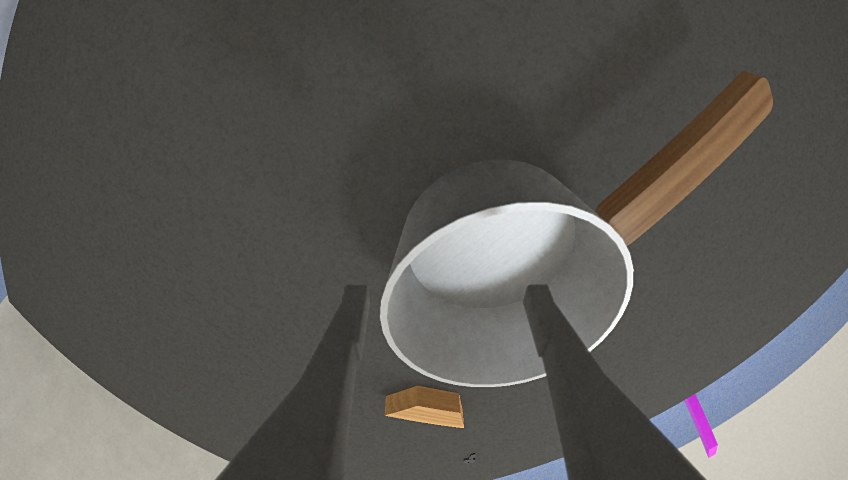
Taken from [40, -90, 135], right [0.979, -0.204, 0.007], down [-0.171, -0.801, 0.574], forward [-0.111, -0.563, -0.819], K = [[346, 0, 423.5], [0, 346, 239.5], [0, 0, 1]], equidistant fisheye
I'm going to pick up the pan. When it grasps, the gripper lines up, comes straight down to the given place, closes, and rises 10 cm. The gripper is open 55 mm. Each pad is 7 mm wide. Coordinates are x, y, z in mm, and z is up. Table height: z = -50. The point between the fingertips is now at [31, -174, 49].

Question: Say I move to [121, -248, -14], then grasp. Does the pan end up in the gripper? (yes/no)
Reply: yes

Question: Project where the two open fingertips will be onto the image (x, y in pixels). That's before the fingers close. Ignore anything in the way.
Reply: [559, 284] and [631, 281]

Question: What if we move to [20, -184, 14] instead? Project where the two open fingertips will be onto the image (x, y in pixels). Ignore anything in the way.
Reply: [360, 259] and [482, 260]

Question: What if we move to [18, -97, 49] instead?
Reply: [241, 87] and [452, 75]

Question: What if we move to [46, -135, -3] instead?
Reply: [391, 132] and [521, 136]

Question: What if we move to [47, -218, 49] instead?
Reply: [435, 360] and [557, 355]
